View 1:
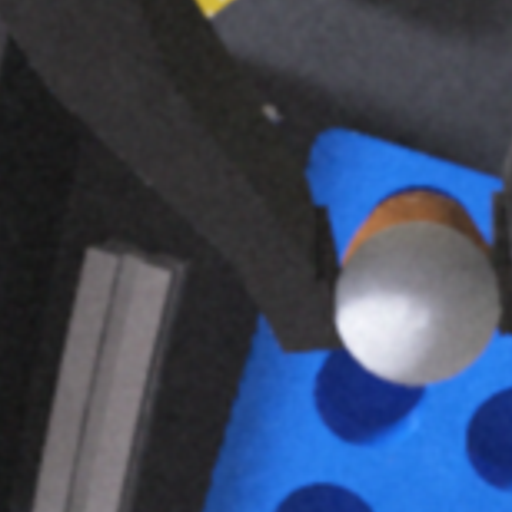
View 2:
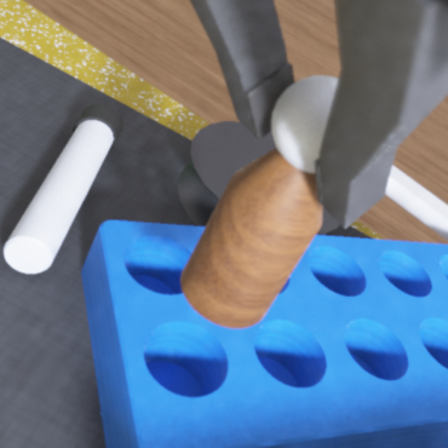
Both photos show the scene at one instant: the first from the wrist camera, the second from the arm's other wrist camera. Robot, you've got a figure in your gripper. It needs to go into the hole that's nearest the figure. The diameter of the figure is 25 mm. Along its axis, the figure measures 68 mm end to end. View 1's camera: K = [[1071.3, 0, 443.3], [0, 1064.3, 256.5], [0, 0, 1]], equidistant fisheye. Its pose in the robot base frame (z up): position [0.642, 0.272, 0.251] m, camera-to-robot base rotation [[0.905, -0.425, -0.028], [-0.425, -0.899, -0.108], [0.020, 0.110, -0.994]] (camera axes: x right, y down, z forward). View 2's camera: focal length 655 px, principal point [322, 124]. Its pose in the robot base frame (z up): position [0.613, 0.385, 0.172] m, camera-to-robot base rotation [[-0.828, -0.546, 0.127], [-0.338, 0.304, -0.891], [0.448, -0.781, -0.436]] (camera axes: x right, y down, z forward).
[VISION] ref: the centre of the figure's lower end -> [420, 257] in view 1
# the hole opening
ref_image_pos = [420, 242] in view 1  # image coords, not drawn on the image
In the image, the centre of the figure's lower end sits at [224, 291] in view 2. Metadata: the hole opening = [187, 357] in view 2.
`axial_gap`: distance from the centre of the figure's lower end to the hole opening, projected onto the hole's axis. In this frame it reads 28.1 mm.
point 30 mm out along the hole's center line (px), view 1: [419, 258]
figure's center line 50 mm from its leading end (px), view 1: [418, 295]
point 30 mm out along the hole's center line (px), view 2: [227, 286]
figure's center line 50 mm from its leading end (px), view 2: [307, 148]
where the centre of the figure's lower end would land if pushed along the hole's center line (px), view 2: [187, 357]
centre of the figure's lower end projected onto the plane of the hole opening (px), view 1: [420, 243]

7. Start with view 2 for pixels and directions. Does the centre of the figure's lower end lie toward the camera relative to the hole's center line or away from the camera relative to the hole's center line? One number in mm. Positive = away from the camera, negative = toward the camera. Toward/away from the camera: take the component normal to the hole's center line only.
0
